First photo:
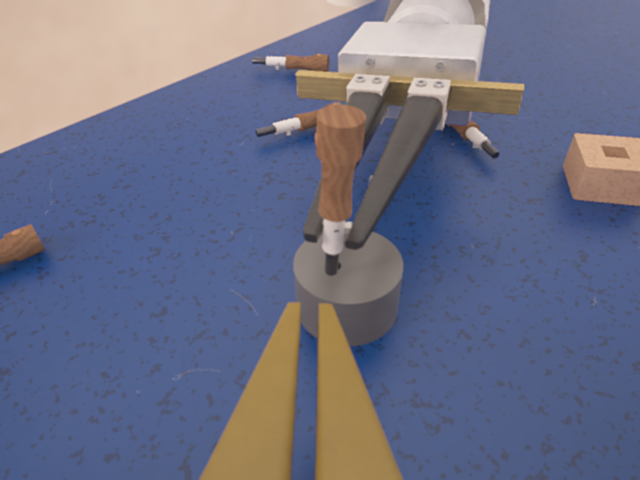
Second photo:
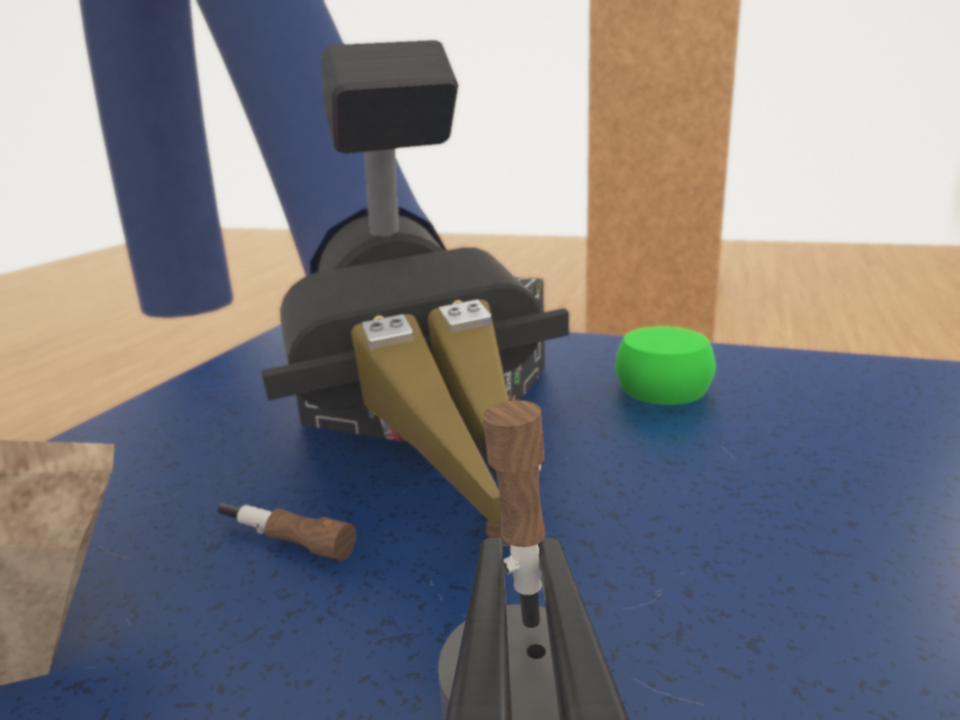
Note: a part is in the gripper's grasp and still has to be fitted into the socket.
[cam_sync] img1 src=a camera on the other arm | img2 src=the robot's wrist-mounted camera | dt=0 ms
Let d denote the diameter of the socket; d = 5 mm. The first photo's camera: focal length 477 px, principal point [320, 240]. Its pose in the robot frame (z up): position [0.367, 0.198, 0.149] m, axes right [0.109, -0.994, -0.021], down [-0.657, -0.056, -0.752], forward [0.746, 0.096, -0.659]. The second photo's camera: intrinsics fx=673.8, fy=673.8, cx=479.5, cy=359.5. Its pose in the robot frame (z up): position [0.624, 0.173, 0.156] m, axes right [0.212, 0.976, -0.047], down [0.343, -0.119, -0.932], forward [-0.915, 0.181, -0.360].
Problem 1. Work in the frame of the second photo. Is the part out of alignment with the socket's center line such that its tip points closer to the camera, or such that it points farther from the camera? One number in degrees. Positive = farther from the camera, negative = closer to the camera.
0
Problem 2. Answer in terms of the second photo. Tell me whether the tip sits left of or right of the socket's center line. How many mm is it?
1.0 mm left
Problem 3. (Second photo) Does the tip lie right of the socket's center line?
No
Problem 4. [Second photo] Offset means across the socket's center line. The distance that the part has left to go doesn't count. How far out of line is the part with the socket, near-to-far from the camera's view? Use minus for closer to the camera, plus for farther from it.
+6.5 mm
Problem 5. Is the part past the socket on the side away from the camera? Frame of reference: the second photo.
Yes
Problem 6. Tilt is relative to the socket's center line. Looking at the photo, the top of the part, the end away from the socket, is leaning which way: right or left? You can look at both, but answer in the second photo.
left
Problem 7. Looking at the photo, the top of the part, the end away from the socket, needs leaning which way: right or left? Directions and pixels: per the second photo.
right
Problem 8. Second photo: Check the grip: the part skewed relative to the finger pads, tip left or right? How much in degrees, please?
6° right
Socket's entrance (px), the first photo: [334, 265]
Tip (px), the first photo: [331, 271]
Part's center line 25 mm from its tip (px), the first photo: [334, 217]
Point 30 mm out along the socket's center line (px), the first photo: [334, 201]
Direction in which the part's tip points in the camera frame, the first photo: [-0.03, 0.74, 0.67]
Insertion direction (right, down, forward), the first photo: [0.02, 0.75, 0.66]
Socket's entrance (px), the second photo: [536, 651]
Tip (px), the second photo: [531, 622]
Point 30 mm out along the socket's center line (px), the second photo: [534, 554]
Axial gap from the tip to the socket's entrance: 3.5 mm
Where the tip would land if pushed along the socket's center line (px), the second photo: [531, 632]
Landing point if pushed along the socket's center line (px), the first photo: [331, 278]
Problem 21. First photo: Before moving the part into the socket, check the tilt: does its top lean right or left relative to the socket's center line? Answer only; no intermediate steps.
Right
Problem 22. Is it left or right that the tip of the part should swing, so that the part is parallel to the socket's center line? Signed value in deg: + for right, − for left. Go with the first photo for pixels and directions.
3
